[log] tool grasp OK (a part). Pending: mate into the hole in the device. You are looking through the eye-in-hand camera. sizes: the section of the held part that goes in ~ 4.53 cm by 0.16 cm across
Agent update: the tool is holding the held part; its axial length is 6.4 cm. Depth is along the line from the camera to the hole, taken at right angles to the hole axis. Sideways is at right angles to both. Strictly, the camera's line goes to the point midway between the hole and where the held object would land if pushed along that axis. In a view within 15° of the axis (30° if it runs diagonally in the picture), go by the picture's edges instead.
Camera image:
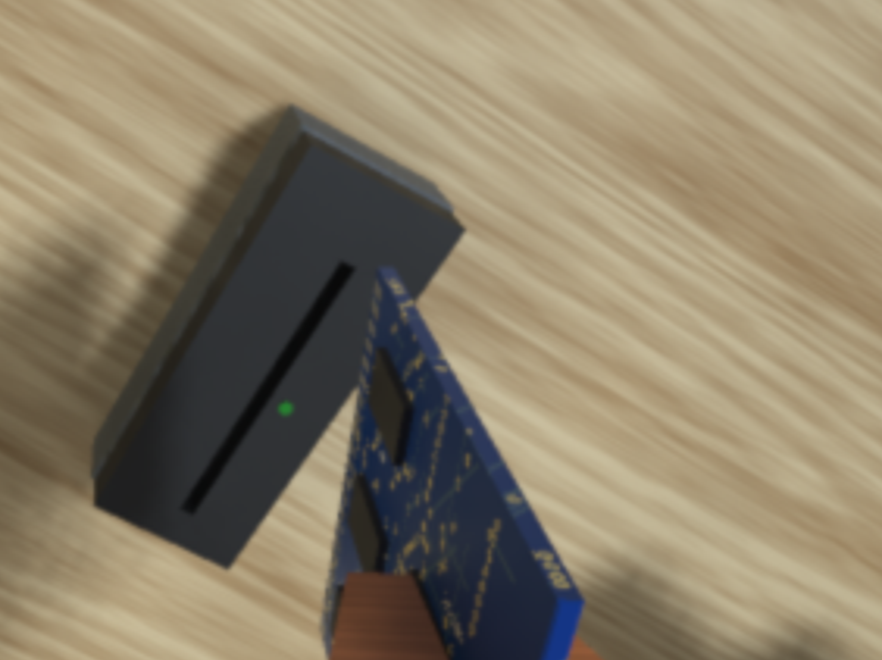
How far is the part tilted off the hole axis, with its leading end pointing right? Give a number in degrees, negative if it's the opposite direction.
0
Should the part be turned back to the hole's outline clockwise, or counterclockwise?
clockwise
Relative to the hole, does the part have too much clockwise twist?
No.
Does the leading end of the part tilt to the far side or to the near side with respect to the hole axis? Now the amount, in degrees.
0 degrees
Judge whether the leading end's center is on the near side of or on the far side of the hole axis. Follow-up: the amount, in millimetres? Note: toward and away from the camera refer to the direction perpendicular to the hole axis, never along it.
10.7 mm to the near side
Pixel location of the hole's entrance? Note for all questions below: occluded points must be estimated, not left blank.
(262, 396)
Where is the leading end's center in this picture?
(353, 461)
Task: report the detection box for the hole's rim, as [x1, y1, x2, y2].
[179, 260, 356, 515]
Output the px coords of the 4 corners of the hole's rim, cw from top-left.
(341, 260), (356, 268), (193, 515), (179, 509)
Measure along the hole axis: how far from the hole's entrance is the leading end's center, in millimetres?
48.4 mm
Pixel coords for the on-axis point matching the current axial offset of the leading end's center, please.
(298, 558)
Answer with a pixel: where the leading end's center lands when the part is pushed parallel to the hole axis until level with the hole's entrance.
(303, 314)
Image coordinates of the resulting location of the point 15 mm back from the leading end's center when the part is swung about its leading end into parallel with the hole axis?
(375, 526)
